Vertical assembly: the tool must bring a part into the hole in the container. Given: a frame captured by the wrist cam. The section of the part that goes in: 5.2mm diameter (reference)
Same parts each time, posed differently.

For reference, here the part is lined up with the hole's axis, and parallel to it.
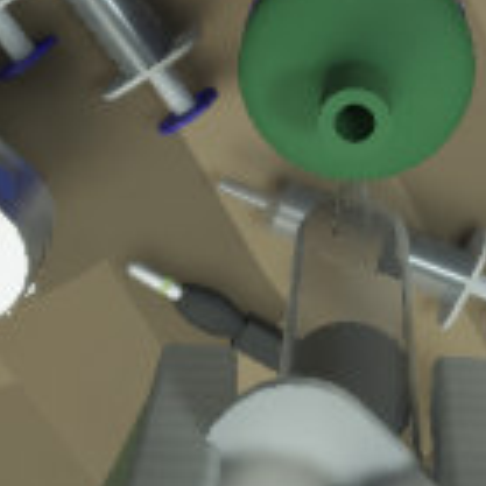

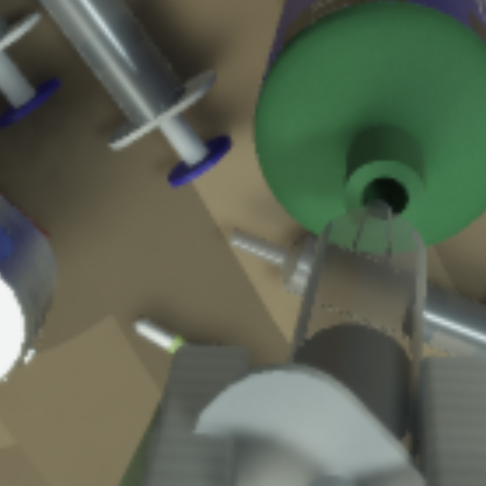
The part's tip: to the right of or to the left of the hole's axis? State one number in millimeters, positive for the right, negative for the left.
-1.1
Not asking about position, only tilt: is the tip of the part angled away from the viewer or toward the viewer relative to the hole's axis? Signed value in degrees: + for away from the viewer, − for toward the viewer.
2
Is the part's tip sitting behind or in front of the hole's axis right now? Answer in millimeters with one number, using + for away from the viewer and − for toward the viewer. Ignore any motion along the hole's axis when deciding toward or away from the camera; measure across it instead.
1.4
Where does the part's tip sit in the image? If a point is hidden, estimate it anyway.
(377, 213)
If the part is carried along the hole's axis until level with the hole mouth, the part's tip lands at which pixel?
(377, 207)
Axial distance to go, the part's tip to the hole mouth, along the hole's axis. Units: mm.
1.9 mm

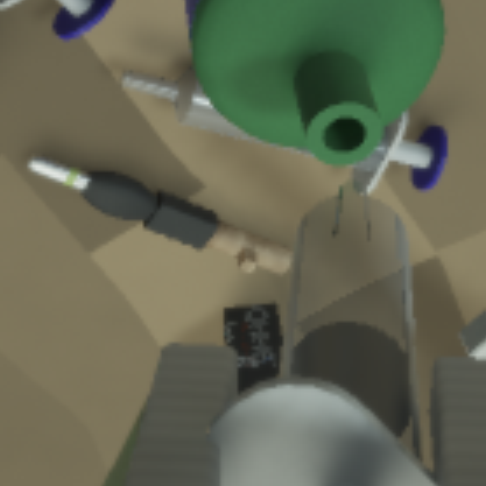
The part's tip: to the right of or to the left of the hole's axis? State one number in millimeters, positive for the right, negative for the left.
-1.0
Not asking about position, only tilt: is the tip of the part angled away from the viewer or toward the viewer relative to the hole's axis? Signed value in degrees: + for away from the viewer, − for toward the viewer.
17
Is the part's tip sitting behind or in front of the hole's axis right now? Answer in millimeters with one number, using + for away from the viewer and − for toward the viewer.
-1.8
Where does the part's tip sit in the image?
(352, 193)
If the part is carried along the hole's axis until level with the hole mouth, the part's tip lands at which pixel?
(335, 127)
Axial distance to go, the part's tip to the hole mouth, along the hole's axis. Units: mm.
15.9 mm

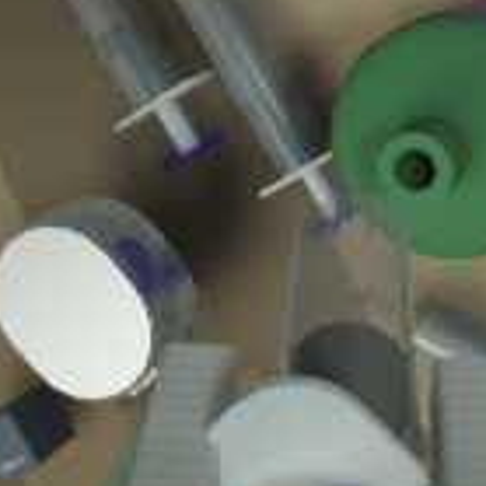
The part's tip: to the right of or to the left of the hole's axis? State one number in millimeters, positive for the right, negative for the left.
-4.6
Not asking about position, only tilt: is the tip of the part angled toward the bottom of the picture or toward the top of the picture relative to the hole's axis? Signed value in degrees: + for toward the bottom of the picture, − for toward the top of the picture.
-11
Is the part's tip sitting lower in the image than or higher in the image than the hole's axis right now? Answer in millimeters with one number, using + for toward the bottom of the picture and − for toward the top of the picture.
-0.4
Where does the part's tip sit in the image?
(352, 193)
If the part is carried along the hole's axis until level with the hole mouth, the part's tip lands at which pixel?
(386, 166)
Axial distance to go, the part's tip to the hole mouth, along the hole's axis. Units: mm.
19.2 mm

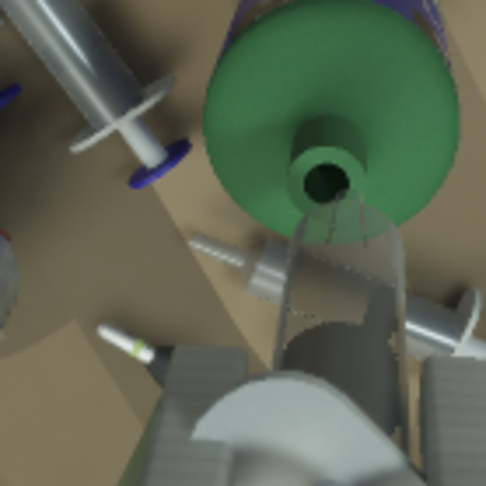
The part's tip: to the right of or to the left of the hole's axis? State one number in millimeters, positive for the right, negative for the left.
3.4
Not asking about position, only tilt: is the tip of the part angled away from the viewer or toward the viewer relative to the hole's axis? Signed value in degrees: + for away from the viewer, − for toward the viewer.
-1
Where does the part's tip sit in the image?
(348, 201)
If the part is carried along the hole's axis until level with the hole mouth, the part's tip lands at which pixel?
(349, 184)
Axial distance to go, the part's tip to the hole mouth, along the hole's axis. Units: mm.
6.5 mm

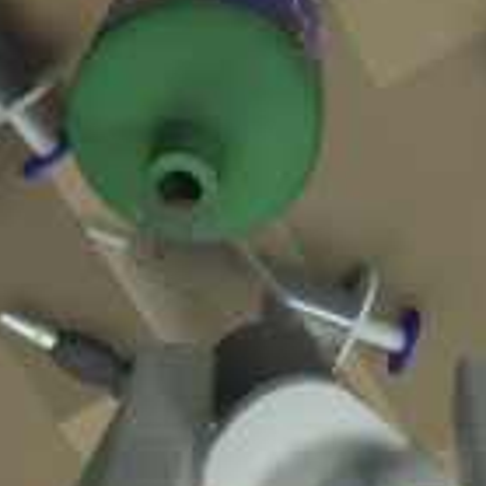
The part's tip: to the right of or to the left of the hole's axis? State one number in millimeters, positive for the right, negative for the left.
-3.9
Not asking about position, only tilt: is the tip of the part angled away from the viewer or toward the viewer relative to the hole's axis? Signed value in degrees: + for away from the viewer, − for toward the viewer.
7
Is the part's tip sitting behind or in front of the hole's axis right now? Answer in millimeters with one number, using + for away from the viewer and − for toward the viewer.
-1.9
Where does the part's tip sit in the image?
(147, 203)
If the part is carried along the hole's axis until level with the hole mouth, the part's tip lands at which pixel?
(156, 172)
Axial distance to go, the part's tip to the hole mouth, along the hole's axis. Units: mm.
10.9 mm
